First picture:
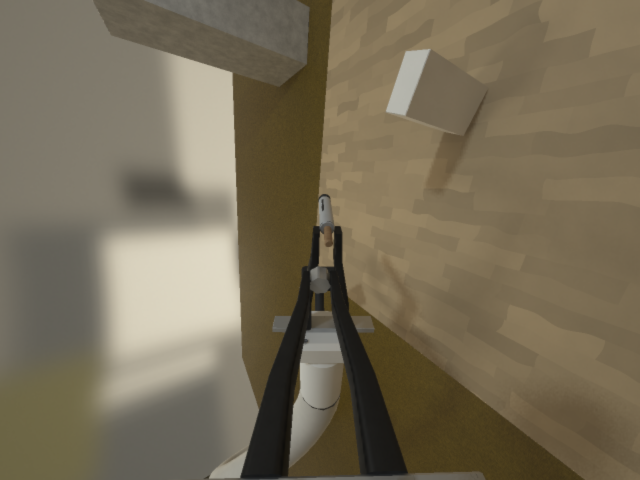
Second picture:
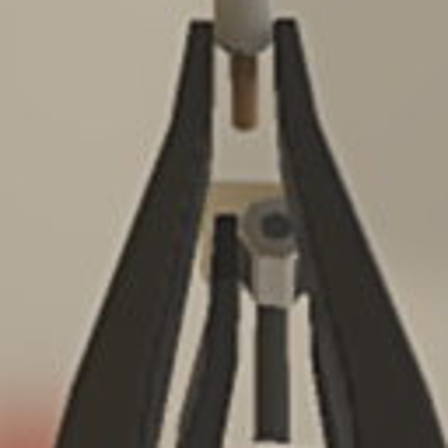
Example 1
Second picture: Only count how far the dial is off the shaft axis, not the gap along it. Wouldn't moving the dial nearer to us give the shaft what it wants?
No
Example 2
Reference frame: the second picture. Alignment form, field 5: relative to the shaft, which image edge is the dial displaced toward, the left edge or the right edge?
Right edge
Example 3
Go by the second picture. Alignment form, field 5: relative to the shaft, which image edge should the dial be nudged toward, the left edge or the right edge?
Left edge
